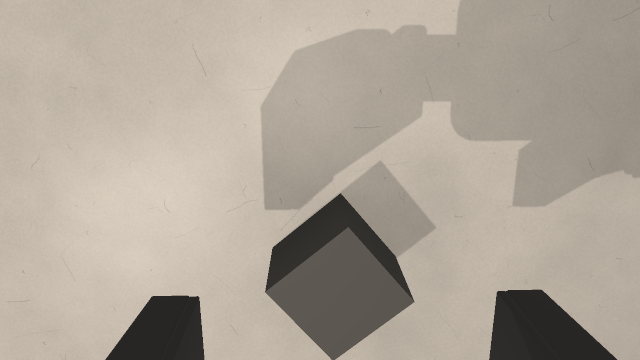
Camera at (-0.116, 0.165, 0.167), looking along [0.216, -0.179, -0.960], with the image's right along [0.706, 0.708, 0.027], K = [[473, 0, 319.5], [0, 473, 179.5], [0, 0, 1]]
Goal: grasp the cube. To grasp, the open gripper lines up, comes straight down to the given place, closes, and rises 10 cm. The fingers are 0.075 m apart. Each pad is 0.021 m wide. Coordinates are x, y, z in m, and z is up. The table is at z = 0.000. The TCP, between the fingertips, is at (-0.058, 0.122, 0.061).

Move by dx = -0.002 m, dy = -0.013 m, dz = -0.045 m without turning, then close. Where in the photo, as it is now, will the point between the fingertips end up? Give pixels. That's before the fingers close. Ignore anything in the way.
(307, 275)

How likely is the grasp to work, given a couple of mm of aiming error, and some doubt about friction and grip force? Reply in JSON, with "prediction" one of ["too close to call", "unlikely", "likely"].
{"prediction": "likely"}
